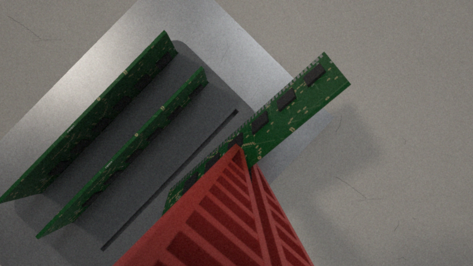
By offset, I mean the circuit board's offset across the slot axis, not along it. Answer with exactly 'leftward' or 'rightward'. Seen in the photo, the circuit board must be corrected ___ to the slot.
leftward

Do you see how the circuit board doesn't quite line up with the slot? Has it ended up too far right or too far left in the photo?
It's ended up too far right.

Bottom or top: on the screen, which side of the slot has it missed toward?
top

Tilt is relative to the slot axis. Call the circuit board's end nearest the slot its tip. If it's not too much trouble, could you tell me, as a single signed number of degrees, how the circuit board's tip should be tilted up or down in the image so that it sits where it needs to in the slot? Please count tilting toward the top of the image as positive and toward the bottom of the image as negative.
-28°

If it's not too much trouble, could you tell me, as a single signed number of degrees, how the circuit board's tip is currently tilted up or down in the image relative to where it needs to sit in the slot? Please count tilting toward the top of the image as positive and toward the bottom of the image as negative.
+28°

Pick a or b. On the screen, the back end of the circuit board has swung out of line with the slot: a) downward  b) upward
a
